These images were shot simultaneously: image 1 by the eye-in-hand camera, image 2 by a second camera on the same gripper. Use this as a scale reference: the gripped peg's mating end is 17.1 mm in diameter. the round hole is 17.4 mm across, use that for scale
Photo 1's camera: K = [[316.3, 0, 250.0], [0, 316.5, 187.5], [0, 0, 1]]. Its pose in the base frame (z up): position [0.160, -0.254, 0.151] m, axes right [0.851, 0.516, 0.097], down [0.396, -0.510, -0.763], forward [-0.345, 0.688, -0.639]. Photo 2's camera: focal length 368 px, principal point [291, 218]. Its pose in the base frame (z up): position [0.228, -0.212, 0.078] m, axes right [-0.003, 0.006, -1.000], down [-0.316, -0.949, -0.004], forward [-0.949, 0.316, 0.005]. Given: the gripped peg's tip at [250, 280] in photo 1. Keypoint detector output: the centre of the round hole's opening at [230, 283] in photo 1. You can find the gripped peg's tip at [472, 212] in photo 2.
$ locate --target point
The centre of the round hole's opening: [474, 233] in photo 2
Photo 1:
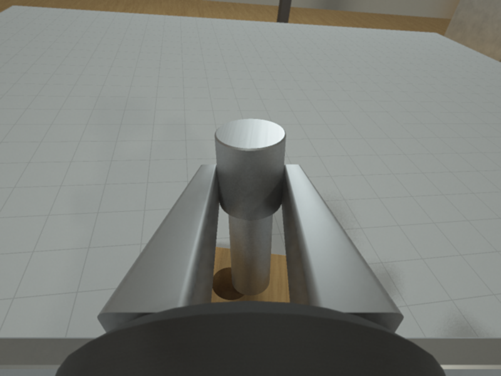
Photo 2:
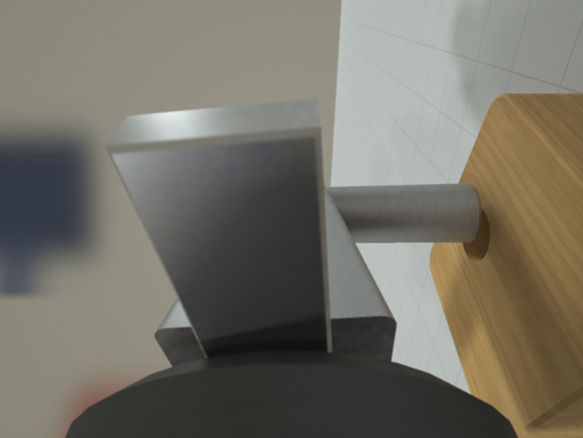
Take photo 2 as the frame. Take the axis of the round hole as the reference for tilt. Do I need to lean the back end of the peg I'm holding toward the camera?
Yes.
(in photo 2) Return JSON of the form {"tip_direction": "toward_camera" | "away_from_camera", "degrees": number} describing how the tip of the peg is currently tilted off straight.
{"tip_direction": "toward_camera", "degrees": 7.5}
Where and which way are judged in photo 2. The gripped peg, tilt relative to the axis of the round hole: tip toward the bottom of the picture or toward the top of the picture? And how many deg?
Up, 1.0°
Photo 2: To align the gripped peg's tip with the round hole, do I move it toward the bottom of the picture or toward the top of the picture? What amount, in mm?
Down, 6.1 mm
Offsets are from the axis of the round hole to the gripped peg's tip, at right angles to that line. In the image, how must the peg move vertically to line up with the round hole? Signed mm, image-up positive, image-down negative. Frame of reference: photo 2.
-6.1 mm
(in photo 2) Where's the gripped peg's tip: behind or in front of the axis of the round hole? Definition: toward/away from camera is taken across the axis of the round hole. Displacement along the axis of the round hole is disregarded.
In front
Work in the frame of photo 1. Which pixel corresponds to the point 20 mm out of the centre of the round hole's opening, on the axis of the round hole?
[233, 255]
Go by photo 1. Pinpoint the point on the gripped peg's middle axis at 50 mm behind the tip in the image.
[250, 191]
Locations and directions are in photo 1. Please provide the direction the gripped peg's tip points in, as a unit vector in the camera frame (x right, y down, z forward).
[0.00, 0.82, 0.57]
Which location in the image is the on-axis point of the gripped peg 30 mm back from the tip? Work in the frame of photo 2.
[366, 214]
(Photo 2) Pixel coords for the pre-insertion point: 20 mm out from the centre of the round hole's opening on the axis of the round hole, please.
[409, 233]
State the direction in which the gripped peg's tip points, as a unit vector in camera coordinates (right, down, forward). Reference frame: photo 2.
[0.99, -0.01, -0.14]
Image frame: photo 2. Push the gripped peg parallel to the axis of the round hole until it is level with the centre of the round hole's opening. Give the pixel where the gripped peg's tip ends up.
[486, 212]
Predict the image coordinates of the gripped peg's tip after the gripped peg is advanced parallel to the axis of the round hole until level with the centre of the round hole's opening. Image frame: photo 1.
[249, 286]
